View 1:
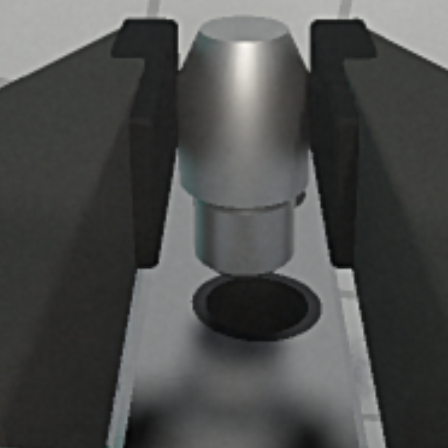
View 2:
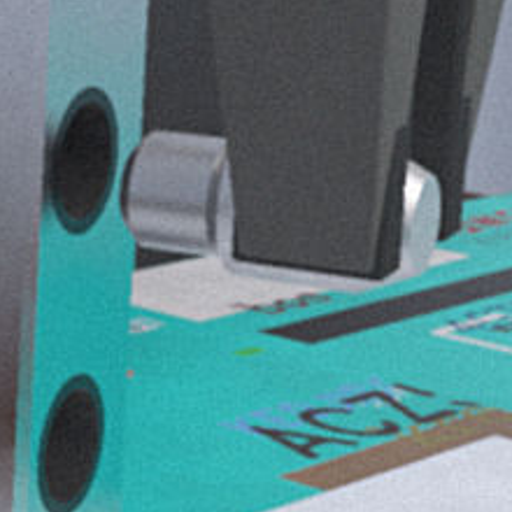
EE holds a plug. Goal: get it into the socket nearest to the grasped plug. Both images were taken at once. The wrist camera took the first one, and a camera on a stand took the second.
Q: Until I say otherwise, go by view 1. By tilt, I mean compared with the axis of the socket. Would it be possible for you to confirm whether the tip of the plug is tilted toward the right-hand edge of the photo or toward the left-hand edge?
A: It is tilted toward the right-hand edge.

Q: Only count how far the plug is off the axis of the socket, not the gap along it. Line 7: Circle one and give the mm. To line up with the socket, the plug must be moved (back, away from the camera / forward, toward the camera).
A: Forward, toward the camera, 2.6 mm

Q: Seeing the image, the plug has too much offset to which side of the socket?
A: The left

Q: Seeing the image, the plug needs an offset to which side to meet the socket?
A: The right
